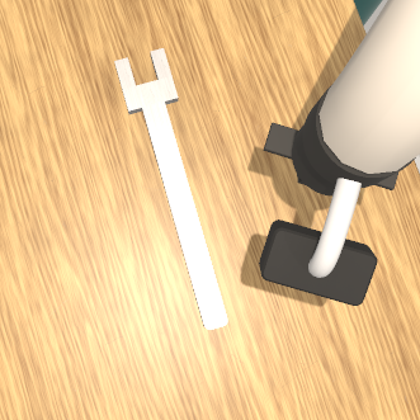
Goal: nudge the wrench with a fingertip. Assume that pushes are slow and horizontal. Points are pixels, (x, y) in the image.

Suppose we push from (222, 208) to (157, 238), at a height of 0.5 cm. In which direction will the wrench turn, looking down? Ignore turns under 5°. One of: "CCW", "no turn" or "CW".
CW
